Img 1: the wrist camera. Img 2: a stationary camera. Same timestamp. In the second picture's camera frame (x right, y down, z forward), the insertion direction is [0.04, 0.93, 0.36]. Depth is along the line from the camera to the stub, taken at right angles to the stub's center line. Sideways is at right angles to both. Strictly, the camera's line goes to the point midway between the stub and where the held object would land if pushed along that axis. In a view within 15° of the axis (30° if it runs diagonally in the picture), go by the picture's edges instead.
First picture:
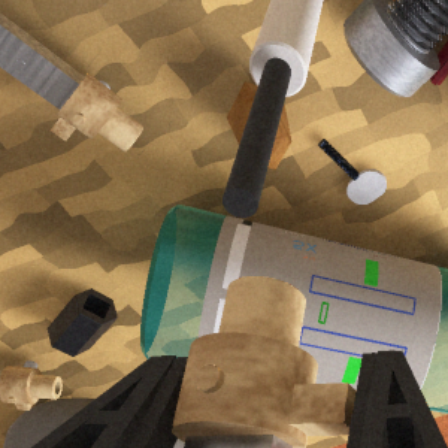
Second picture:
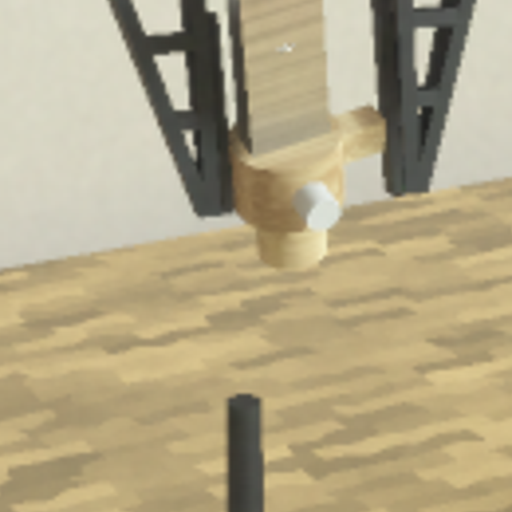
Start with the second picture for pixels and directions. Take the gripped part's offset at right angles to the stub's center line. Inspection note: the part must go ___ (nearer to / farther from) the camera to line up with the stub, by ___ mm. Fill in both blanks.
Nearer to, 2.1 mm

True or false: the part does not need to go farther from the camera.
True

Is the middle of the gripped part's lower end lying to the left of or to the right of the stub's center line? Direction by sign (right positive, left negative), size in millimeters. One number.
8.2

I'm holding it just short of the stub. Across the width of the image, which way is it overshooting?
To the right.

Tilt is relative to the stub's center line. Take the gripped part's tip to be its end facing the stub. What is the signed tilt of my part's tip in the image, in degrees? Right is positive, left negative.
3.2°

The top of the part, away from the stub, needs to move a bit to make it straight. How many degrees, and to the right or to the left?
3.2° to the right

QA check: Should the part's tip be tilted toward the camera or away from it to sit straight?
The tip should be tilted 21.5° toward the camera.

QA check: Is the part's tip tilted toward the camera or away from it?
The tip is tilted 21.5° away from the camera.
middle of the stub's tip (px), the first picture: [240, 203]
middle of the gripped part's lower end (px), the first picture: [267, 294]
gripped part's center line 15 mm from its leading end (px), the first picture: [250, 387]
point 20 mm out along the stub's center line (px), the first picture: [219, 276]
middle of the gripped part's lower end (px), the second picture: [292, 249]
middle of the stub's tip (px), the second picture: [244, 400]
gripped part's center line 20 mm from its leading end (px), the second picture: [285, 150]
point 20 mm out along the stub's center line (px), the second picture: [242, 286]
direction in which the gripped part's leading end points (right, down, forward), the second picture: [0.11, 0.73, 0.67]
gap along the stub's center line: 25.6 mm
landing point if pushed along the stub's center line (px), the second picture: [293, 396]
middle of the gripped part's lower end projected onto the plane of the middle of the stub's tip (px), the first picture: [287, 198]

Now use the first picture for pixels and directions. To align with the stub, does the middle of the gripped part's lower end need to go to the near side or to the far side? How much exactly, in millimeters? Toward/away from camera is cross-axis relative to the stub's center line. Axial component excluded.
4.0 mm to the far side

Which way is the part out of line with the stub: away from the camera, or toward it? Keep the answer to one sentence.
It is out of line toward the camera.
